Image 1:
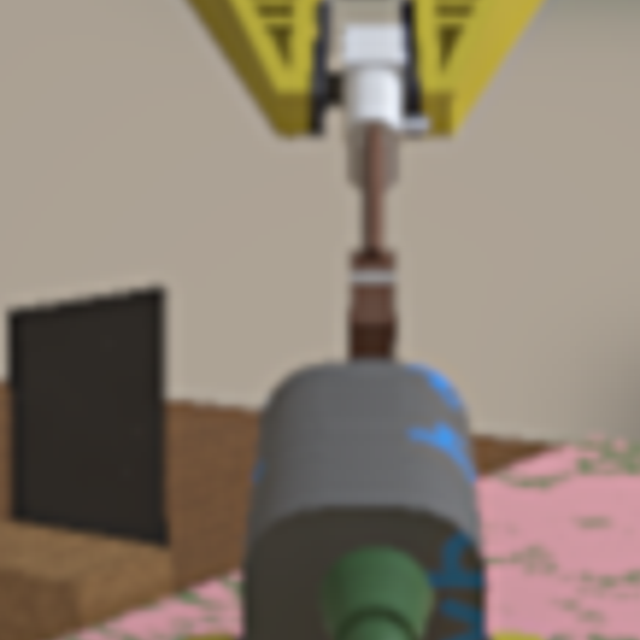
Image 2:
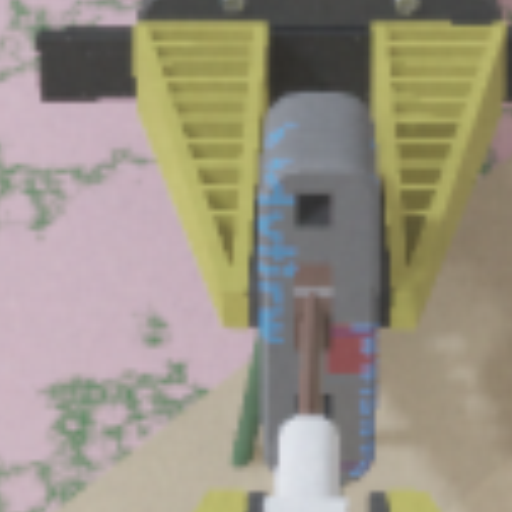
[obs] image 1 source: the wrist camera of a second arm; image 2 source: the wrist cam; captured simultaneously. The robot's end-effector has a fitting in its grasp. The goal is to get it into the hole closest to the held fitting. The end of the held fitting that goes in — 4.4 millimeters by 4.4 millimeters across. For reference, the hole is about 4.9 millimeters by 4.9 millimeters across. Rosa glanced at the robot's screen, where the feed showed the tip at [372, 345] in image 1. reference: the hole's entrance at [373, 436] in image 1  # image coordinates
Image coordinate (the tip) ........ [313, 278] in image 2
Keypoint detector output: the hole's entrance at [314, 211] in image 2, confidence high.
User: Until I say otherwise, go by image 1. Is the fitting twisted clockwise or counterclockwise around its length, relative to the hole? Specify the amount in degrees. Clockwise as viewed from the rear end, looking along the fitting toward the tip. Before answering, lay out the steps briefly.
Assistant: Across its tip, its midline runs from [347, 345] to [397, 345]
Matched to the hole, that would run from [347, 345] to [397, 345]
So it's rolled about 0°
Answer: 0°
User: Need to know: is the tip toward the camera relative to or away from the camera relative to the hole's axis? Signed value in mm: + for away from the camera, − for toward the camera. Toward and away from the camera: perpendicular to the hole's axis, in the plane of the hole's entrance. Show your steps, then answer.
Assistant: Image 1: tip at [372, 345], hole at [373, 436]
Image 2: tip at [313, 278], hole at [314, 211]
Let g be the gap along the axis, d the offset away from image 1's camera, and s the offset to the right in image 1
s ≈ 0.0 mm
In image 1 it looks 8.0 mm out along the axis: 0.4 g - 0.92 d = 8.0
In image 2 it looks 8.4 mm out along the axis: 0.42 g + 0.91 d = 8.4
Solving: g = 20.0 mm, d = 0.0 mm
Answer: 0.0
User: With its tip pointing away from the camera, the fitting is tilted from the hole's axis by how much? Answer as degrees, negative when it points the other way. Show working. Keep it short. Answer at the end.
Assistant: Tip at [372, 345]
50 mm back along its center line: [373, 147]
If it were straight, that would be at [370, 185]
The difference has a component of 38.7 px toward the camera
At about 8.59 px/mm, that's 38.7 / 8.59 = 4.5 mm
Its rear end leans asin(4.5 / 50) = 5° that way, so its tip points away from the camera
Answer: 5
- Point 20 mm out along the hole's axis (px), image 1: [372, 345]
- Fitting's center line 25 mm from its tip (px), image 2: [311, 363]
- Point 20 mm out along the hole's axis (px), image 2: [313, 279]
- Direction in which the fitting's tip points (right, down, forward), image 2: [0.02, -0.41, 0.91]
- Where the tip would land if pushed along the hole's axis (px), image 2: [314, 211]
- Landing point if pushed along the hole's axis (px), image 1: [373, 436]
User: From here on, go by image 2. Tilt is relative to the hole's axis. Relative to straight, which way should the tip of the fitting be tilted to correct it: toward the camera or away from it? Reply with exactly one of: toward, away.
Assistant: toward
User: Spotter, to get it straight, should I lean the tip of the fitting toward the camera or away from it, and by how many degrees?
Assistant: Toward the camera, 5°
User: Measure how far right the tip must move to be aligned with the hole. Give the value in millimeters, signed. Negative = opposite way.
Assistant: 0.0
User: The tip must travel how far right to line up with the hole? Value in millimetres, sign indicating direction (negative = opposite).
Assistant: 0.0
